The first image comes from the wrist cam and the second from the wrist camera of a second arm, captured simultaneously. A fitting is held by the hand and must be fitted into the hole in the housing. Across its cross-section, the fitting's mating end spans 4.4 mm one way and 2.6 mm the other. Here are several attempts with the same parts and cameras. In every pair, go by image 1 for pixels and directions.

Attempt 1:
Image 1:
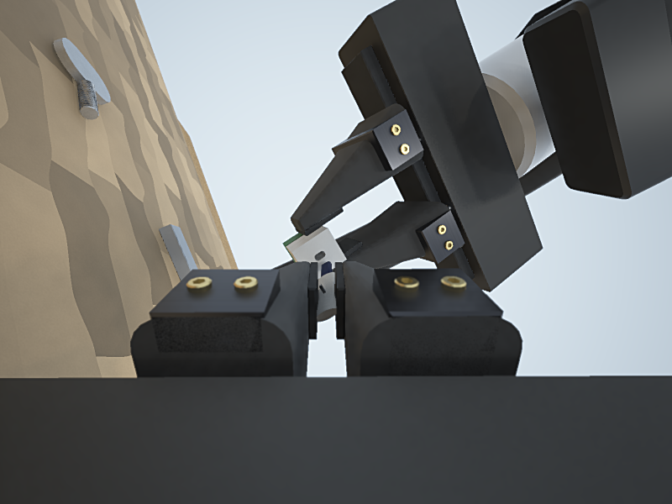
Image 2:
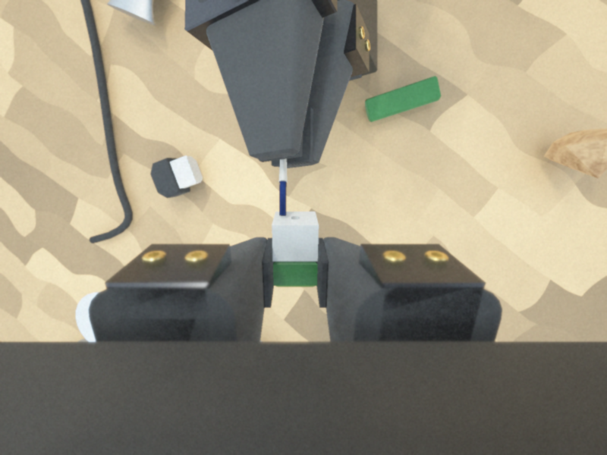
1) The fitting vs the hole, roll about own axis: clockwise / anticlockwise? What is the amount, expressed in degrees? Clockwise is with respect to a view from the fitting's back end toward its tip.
anticlockwise, 1°

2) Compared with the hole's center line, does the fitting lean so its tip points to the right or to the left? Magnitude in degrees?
right, 17°

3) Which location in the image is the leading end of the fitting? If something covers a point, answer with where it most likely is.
(326, 265)

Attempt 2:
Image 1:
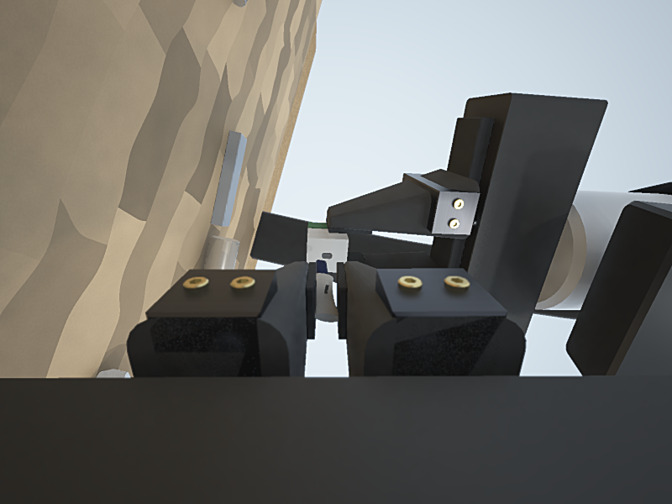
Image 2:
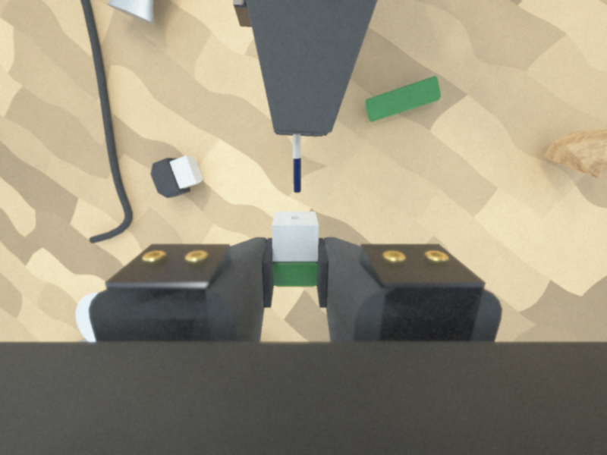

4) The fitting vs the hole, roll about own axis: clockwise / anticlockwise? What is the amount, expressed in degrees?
clockwise, 8°

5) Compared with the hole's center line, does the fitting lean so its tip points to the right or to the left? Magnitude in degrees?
left, 2°

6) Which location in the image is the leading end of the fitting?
(320, 262)
